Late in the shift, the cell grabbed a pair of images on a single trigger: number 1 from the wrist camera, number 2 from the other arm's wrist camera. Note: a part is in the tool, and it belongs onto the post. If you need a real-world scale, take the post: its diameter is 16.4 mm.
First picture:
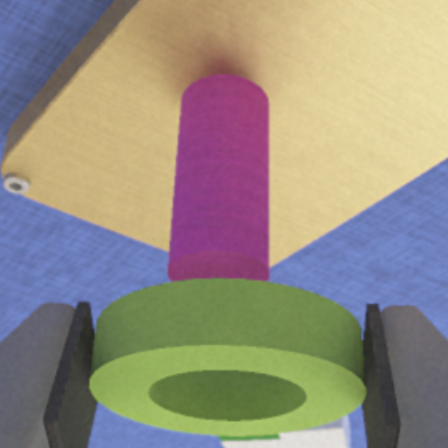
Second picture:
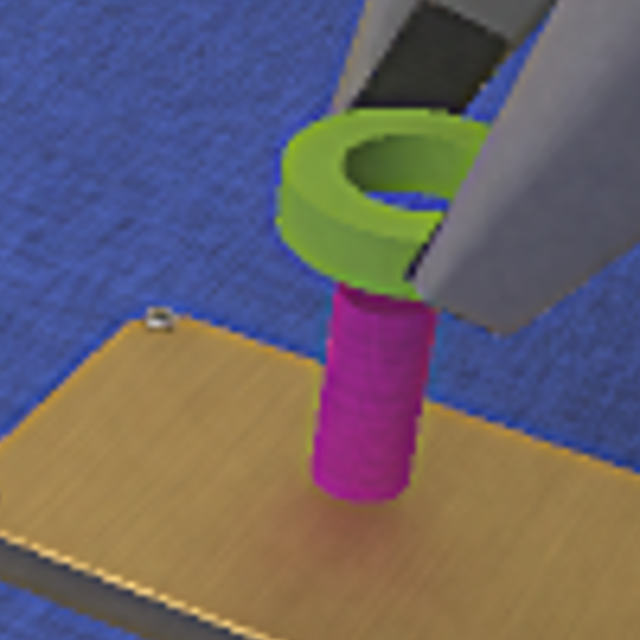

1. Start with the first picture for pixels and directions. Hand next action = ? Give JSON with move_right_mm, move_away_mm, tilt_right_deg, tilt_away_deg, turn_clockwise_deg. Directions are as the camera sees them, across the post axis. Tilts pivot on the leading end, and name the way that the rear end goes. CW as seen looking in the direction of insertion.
{"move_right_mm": -1.9, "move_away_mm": 1.3, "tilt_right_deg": 0, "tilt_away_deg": 0, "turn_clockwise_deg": 0}

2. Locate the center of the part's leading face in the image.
[228, 338]

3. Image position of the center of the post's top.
[218, 275]

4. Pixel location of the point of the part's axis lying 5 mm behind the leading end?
[228, 368]

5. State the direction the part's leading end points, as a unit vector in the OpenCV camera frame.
[0.00, -0.78, 0.63]

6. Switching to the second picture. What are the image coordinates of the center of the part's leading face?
[410, 229]

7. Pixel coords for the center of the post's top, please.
[389, 287]

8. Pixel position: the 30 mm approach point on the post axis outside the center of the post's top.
[416, 112]

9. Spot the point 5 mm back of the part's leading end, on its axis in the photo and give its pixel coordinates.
[415, 200]

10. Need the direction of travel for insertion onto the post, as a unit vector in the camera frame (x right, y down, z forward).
[-0.06, 0.77, 0.63]

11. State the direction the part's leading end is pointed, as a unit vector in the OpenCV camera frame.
[-0.06, 0.77, 0.63]

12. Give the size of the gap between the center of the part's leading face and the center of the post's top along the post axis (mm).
11.5 mm

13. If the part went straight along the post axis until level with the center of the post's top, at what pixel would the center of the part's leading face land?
[399, 294]

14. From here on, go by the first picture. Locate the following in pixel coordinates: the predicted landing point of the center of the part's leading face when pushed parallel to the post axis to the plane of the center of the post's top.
[230, 272]
